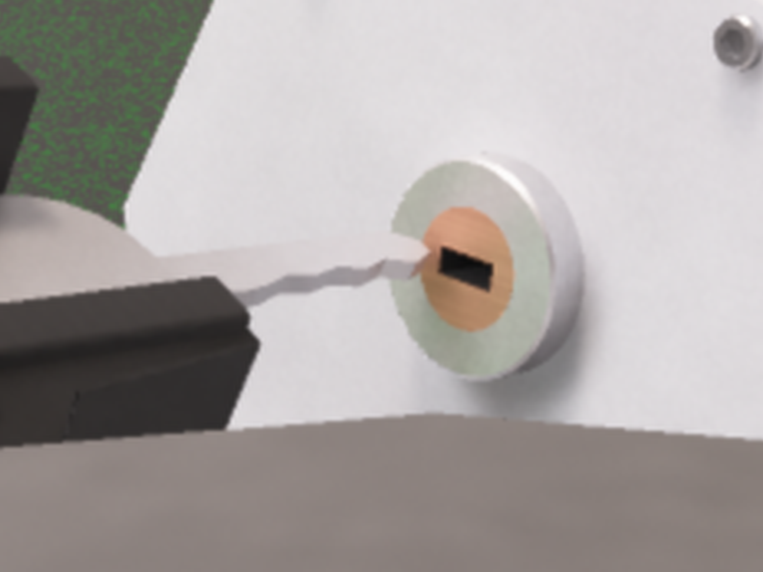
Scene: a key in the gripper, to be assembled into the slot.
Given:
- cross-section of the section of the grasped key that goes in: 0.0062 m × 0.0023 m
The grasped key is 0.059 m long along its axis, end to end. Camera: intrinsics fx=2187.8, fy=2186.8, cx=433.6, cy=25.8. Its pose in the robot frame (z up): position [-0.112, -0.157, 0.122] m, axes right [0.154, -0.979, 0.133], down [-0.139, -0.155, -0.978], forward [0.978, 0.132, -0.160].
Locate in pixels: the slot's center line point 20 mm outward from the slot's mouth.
[320, 293]
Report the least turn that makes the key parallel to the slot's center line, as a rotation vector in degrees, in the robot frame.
[0, 0, 3]
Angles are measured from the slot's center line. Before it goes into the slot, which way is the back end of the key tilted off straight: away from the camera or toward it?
The back end is tilted 3° away from the camera.
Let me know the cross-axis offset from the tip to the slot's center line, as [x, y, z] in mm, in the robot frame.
[-2.8, -4.2, -0.1]
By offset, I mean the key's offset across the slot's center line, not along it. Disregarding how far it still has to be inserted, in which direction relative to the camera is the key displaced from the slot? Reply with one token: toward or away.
away
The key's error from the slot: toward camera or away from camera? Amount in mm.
Away from camera, 4.6 mm.
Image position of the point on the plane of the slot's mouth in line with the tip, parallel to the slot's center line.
[428, 253]
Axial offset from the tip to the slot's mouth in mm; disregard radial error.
1.2 mm
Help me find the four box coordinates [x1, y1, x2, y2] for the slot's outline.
[438, 244, 494, 293]
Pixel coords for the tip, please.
[420, 255]
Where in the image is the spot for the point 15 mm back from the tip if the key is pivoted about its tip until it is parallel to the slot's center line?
[312, 272]
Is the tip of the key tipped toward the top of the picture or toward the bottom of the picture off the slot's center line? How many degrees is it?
1° down
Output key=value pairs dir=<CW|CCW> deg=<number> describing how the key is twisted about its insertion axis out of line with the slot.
dir=CW deg=19
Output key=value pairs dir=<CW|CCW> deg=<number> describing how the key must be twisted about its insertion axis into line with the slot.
dir=CCW deg=19
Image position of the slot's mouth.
[466, 268]
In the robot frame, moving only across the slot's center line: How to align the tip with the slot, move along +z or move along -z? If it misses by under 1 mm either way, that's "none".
none
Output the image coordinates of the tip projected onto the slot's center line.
[458, 270]
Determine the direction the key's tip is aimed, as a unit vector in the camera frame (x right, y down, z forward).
[0.71, -0.02, 0.71]
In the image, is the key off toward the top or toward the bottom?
Top
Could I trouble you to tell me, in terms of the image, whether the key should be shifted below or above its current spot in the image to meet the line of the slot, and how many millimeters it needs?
Below, 2.0 mm
